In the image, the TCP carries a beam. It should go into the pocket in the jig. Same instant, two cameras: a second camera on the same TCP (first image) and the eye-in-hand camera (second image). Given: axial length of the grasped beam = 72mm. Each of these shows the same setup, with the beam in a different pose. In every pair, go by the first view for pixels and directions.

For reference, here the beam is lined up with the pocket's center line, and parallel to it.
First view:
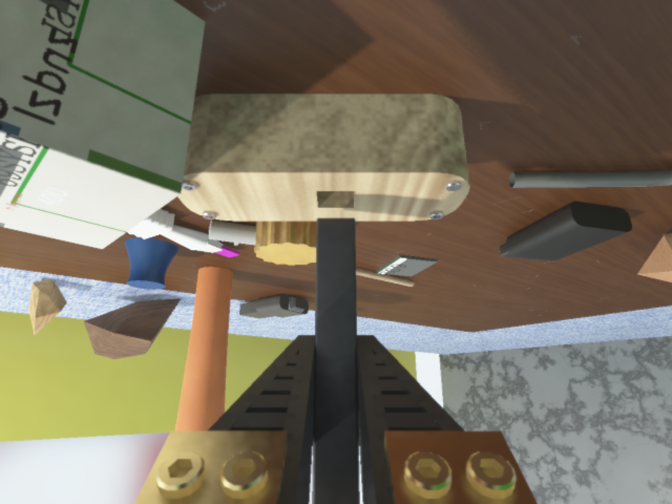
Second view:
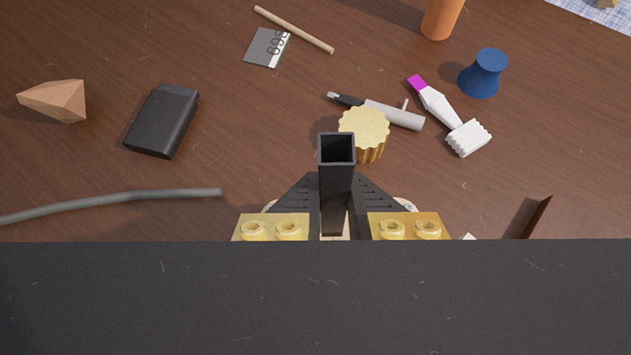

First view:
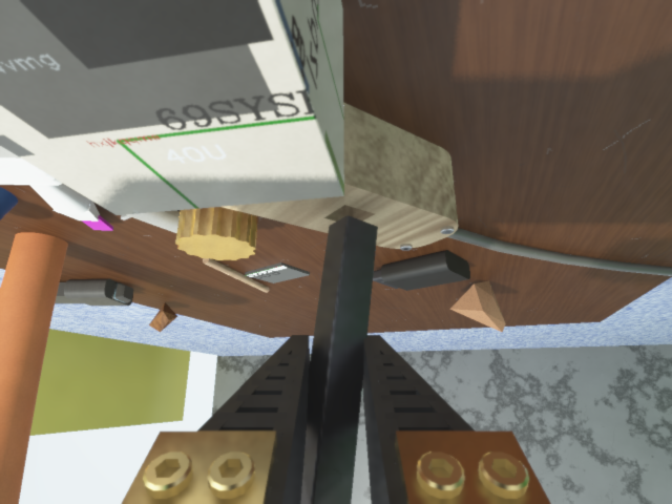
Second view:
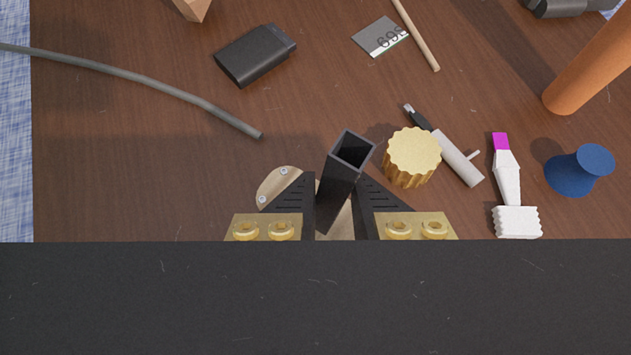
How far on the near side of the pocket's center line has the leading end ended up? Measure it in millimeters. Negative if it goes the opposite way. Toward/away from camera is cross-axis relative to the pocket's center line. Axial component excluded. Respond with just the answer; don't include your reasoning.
3.2

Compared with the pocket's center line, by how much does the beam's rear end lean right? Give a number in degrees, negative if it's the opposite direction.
-7

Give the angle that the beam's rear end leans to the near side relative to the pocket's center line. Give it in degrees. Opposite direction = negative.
1

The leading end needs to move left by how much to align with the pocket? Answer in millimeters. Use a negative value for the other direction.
1.0
